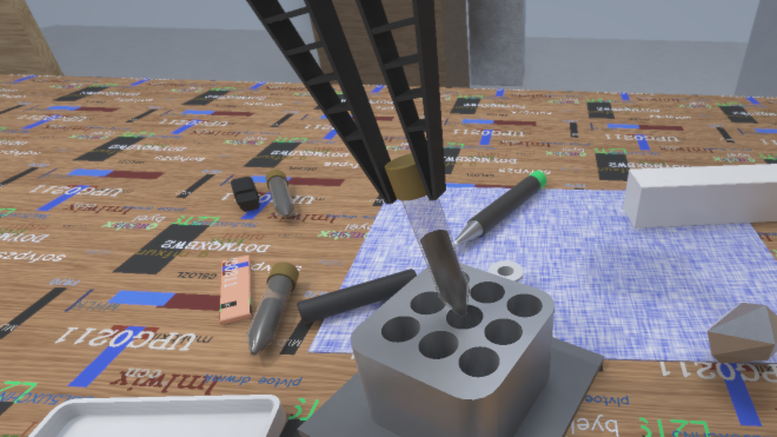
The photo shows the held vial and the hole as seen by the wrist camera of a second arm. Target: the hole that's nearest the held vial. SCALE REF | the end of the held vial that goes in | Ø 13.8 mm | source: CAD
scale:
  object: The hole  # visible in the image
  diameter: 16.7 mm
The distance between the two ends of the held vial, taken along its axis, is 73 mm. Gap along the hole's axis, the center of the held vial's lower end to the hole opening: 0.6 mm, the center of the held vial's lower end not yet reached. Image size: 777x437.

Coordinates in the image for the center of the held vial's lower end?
(462, 314)

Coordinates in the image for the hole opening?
(464, 316)

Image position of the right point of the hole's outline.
(483, 315)

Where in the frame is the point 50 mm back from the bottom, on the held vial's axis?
(426, 216)

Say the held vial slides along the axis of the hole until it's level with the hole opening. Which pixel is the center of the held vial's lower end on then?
(462, 315)

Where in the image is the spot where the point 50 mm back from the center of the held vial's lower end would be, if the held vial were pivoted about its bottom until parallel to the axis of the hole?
(455, 217)

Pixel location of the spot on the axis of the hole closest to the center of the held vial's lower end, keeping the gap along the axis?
(464, 315)

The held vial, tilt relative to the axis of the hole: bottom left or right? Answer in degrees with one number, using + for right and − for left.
13

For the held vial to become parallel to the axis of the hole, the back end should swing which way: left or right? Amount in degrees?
right, 13°

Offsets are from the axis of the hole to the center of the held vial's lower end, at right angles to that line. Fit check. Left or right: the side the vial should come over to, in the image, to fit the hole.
Right

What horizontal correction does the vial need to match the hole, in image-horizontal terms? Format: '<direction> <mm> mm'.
right 0.8 mm

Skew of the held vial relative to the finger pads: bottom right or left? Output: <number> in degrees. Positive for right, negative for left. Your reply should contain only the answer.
0

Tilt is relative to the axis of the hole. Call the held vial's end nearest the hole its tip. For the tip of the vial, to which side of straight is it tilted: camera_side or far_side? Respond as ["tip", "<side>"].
["tip", "camera_side"]

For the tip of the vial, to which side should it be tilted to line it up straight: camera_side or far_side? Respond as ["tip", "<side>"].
["tip", "far_side"]
